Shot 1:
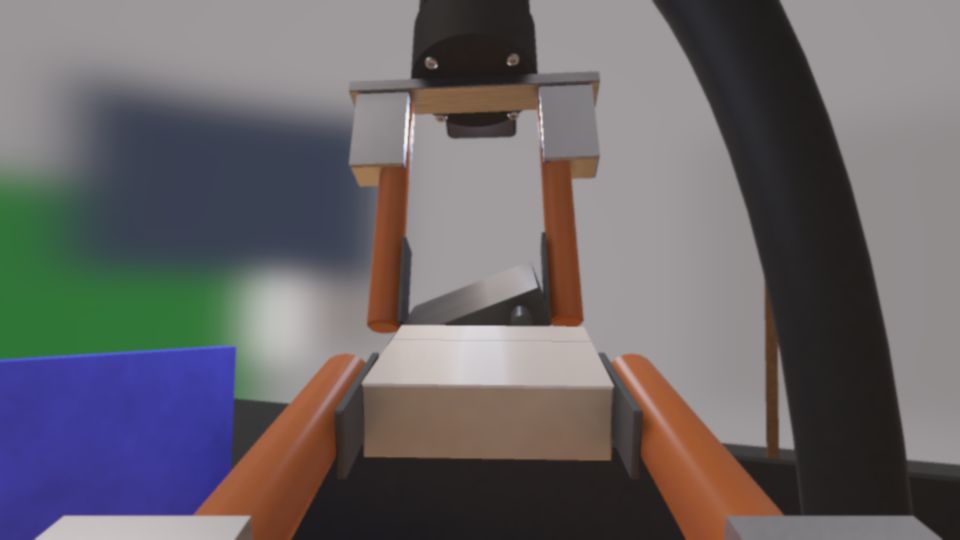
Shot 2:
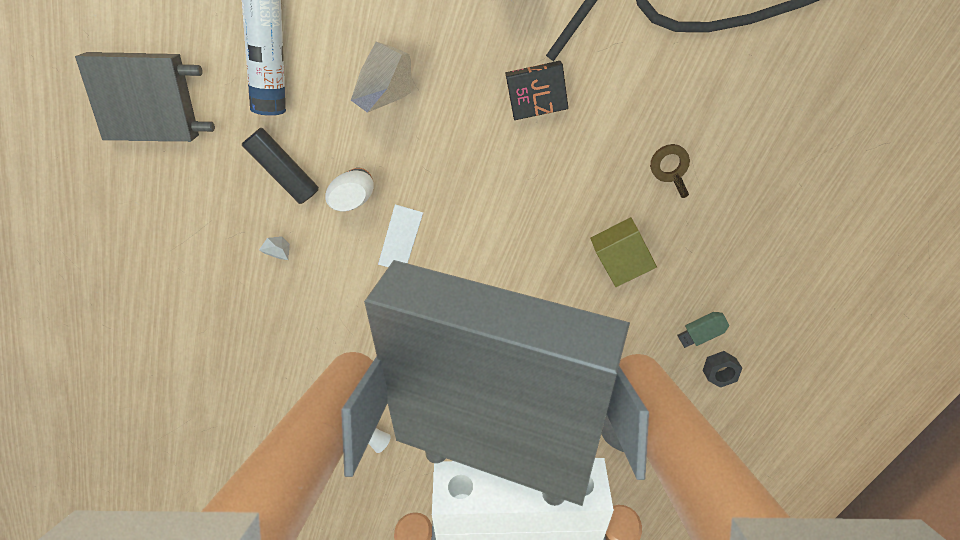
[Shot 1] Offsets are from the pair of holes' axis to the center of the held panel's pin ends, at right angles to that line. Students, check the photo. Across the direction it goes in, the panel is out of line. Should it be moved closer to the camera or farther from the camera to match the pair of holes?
Closer
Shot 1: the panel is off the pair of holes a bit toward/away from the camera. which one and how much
away, 1.5 mm
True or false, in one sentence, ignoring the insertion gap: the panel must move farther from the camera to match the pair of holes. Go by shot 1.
False, it must not move farther from the camera.
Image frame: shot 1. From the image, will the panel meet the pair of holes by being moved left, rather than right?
No
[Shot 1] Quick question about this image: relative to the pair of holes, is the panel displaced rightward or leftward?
It's displaced leftward.
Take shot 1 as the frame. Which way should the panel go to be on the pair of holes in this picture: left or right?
right
